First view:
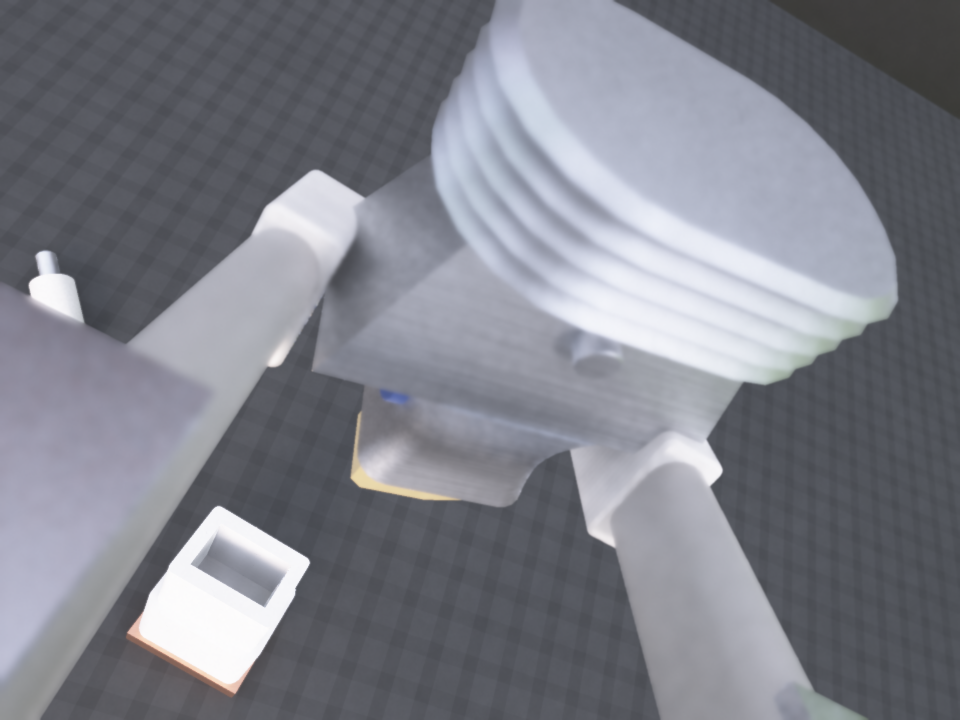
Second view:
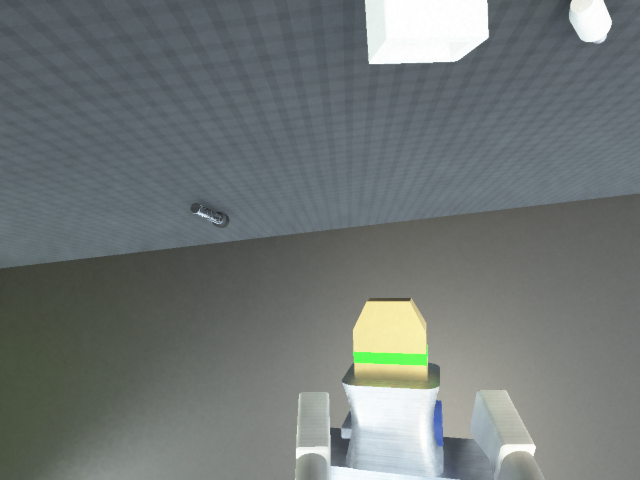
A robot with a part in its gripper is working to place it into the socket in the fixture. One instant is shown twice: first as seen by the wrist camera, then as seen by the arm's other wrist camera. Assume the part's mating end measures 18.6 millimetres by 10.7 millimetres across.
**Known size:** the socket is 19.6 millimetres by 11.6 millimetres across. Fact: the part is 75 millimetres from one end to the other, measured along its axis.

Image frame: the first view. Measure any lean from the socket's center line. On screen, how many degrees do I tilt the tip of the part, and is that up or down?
5°, down
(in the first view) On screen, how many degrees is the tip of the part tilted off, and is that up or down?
5°, up
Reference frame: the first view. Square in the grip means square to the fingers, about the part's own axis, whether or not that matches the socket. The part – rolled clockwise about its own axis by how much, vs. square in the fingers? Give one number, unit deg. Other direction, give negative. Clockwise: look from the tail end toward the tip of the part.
-15
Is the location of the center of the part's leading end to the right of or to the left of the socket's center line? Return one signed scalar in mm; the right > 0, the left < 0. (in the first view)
+12.9
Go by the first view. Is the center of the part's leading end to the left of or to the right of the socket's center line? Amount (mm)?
right, 12.9 mm
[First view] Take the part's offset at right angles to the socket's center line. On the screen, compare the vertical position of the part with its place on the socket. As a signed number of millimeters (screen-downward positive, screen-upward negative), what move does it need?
-6.7 mm
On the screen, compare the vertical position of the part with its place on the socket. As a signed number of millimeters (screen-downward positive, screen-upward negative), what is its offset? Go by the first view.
+6.7 mm
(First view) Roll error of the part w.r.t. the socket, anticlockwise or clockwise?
anticlockwise
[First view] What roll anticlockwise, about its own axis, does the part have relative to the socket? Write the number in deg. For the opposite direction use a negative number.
+23
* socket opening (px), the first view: (242, 564)
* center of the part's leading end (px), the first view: (394, 475)
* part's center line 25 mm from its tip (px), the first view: (460, 407)
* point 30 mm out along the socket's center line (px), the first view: (273, 511)
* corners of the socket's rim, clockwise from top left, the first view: (221, 523), (291, 565), (265, 608), (190, 564)
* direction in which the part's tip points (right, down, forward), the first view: [-0.46, 0.50, 0.73]
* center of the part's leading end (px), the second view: (389, 299)
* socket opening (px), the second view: (425, 51)
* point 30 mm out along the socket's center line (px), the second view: (430, 164)
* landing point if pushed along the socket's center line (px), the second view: (374, 50)
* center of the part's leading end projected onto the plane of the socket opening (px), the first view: (292, 602)
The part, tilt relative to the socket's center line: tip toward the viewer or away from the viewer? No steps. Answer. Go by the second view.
away
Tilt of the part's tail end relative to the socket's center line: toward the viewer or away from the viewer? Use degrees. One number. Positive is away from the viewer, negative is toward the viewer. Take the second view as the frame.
-5
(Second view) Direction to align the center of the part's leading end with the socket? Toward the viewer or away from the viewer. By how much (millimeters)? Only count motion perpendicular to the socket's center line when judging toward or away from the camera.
away, 6.5 mm
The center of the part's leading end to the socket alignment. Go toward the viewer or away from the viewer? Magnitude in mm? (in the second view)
away, 6.5 mm
